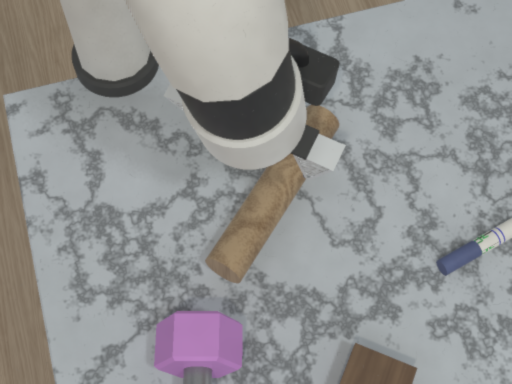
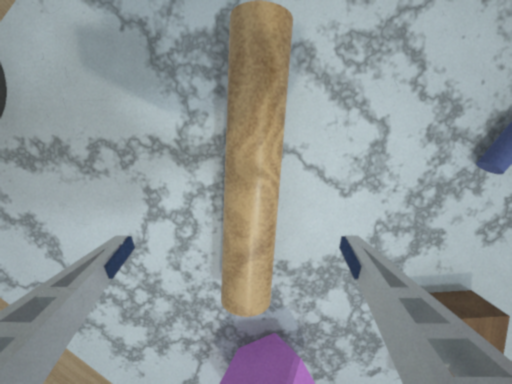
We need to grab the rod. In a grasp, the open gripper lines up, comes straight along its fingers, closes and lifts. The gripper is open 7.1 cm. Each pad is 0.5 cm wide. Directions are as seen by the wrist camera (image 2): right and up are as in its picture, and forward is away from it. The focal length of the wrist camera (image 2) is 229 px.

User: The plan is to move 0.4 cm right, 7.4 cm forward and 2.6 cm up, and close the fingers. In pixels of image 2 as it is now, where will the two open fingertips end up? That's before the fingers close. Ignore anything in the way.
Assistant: (199, 178) and (305, 177)

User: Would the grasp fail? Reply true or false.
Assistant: false

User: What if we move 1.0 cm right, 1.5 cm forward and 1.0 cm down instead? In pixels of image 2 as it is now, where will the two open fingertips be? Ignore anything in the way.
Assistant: (177, 259) and (350, 259)

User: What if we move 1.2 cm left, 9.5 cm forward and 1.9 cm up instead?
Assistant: (184, 189) and (277, 188)

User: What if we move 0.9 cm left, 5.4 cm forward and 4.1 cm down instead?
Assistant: (167, 292) and (289, 292)
